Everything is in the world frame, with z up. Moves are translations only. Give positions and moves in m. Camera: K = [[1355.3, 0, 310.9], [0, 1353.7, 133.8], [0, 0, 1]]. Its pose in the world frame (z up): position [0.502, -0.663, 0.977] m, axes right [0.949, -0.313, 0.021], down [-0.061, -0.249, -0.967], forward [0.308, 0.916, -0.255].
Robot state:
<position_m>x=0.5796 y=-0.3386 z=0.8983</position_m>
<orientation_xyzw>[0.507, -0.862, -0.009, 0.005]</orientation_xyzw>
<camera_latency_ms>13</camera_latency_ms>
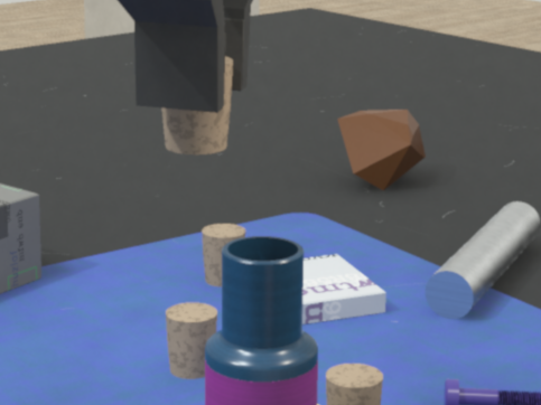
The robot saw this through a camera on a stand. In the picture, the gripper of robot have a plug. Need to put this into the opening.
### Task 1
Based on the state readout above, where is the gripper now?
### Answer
x=0.5796 y=-0.3386 z=0.8983
